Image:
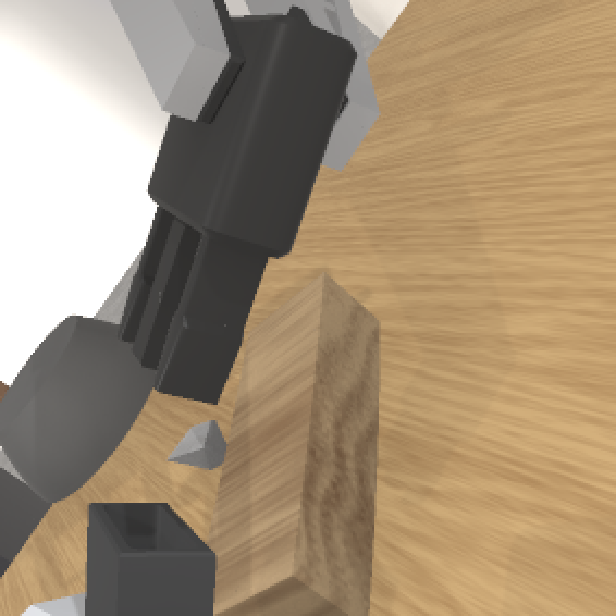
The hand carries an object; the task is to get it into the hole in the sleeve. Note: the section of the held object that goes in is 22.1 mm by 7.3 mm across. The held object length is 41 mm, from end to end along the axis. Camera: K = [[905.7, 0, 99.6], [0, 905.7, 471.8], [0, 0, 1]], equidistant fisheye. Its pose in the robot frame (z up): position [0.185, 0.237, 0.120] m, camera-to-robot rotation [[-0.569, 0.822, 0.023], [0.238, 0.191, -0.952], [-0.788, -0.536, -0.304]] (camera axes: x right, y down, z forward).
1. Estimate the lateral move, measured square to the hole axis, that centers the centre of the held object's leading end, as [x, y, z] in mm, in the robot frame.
[-0.4, -6.1, -0.5]
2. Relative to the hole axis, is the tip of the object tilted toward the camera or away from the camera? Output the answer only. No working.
away
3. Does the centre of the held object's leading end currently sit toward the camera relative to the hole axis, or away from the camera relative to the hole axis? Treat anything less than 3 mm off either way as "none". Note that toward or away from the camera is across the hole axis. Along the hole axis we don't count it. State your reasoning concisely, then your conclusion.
Tip at (163, 367), hole at (146, 524)
Gap along the axis ≈ 20.5 mm
Pushed straight in, it lands at (155, 537)
Its miss has a component of 12.0 px toward the camera
Scale that way ≈ 2.0 px/mm
Offset = 12.0 / 2.0 = 6.0 mm
=> toward
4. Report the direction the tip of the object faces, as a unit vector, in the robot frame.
[0.89, -0.26, -0.36]
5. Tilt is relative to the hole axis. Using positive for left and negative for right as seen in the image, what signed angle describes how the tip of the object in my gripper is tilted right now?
15°
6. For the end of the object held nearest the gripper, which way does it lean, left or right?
right
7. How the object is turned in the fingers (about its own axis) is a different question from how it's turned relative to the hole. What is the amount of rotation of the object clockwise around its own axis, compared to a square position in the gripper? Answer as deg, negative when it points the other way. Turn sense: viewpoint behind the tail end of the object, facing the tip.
0
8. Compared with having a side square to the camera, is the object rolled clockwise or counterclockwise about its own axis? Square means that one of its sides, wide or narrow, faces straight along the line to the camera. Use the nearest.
counterclockwise
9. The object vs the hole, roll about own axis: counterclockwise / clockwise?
counterclockwise
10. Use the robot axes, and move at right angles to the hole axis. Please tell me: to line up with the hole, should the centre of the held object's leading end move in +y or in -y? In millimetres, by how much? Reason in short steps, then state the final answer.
Move right ≈ -1.2 mm, along [-0.53, 0.30, -0.79]
Move away from the camera ≈ 6.0 mm, along [-0.17, -0.95, -0.25]
y: -1.2 × 0.3 + 6.0 × -0.95 = -6.1 mm
=> -y, 6.1 mm
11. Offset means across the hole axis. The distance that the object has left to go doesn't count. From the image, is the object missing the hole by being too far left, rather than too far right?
No
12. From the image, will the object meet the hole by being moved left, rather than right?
Yes
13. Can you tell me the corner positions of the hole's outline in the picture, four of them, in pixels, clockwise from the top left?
(101, 504), (159, 504), (200, 548), (130, 549)
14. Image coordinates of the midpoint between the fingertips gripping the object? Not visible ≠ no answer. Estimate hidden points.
(273, 110)
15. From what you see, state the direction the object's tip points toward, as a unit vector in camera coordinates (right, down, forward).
[-0.28, 0.88, 0.38]
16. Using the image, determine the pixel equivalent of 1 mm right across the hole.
7.8
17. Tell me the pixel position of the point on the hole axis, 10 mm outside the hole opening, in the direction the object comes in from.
(149, 447)
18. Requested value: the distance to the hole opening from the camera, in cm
11.6 cm
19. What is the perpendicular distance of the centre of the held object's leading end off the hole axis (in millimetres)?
6.1 mm
